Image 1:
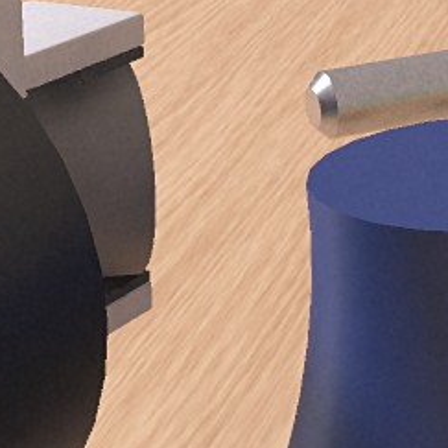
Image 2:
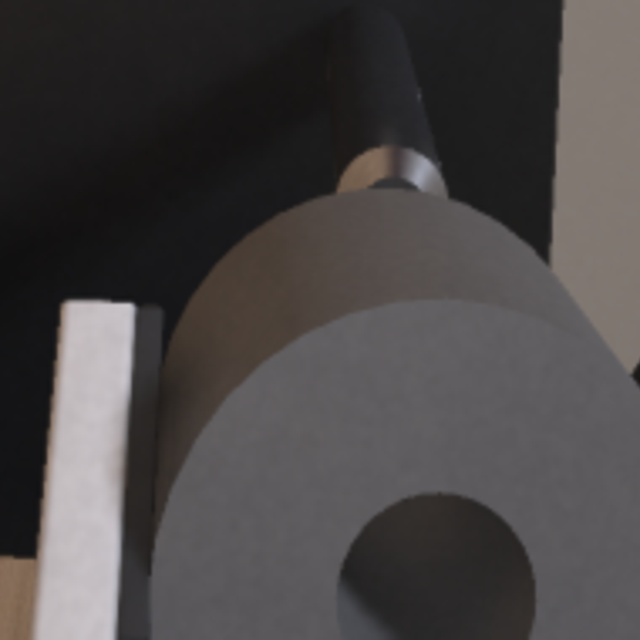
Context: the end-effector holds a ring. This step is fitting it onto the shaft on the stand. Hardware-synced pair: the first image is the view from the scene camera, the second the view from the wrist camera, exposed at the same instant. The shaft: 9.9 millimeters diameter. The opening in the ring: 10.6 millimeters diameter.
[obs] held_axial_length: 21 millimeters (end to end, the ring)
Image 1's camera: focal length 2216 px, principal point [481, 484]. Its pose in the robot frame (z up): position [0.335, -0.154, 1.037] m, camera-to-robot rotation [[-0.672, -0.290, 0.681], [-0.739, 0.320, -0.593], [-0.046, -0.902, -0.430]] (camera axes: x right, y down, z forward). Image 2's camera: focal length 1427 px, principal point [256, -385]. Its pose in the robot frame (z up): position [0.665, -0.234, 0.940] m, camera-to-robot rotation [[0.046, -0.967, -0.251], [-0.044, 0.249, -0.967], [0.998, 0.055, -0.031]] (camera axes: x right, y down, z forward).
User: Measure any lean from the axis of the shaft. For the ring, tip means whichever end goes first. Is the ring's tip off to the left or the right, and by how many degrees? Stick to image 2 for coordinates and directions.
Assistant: The left, 5°
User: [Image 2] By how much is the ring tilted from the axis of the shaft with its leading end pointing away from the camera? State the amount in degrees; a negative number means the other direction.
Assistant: 4
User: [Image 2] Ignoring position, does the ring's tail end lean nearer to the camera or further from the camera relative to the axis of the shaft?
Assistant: nearer
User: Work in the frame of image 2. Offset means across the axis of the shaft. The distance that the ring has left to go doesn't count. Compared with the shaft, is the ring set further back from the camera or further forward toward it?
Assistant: Further back
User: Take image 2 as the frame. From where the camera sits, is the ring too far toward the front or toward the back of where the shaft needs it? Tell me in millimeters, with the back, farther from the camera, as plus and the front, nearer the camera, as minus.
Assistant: +2.4 mm
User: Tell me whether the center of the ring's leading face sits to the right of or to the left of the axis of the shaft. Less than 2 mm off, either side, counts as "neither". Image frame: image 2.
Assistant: left
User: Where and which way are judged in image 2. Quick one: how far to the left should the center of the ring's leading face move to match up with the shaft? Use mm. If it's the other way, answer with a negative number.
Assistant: -3.1
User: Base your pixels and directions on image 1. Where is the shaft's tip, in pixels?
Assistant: [312, 107]
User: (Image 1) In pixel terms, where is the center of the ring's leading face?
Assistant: [129, 164]
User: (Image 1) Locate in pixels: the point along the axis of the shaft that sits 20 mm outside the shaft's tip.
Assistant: [180, 130]
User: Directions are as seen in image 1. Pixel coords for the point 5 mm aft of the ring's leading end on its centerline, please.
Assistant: [94, 167]
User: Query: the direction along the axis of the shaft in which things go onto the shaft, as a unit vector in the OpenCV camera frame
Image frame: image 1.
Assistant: [0.90, -0.23, 0.38]
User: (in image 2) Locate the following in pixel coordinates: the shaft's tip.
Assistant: [393, 211]
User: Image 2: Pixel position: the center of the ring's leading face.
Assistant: [380, 420]
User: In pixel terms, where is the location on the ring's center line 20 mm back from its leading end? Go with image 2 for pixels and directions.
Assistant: [434, 592]
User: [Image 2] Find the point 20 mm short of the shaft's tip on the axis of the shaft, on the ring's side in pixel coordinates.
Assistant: [411, 318]
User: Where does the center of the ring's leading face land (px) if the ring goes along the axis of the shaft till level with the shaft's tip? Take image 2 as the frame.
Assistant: [361, 242]
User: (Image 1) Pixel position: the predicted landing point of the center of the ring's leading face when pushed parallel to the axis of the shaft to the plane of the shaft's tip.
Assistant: [321, 129]
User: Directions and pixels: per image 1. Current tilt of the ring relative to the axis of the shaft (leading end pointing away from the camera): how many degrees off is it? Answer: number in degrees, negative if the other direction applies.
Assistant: -3
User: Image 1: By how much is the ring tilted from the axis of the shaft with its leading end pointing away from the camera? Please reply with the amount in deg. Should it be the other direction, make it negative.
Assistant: -3
